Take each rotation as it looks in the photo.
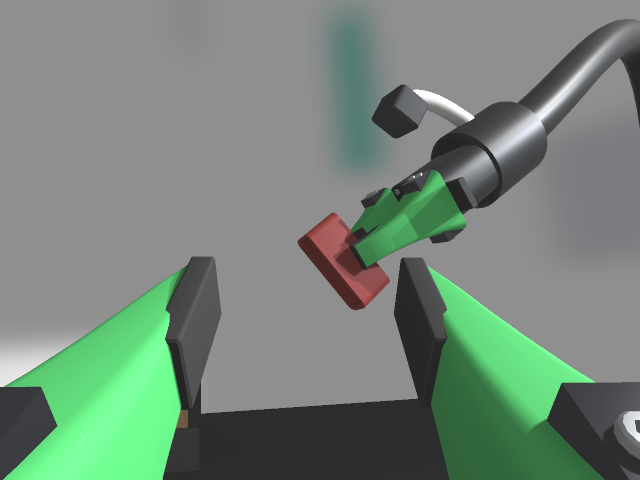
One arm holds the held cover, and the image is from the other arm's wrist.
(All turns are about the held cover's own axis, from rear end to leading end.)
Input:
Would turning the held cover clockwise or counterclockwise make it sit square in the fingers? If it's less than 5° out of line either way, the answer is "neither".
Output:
Clockwise
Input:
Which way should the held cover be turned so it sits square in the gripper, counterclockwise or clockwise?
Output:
Clockwise
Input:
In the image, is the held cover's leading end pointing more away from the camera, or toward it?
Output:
Toward
